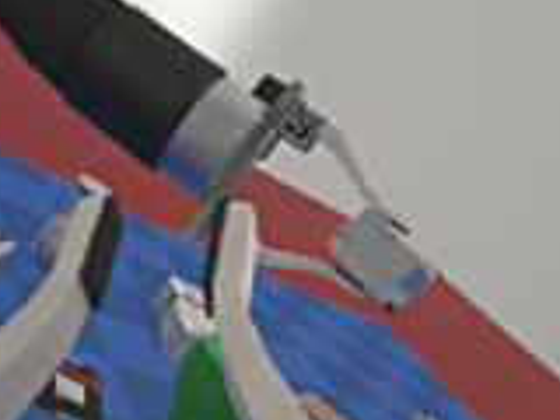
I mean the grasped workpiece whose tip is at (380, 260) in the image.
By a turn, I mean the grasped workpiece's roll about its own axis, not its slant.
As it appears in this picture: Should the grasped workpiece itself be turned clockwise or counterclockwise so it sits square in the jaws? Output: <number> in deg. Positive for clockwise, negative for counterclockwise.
-13

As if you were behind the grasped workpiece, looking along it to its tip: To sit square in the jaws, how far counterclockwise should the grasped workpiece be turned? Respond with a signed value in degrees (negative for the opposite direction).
-13
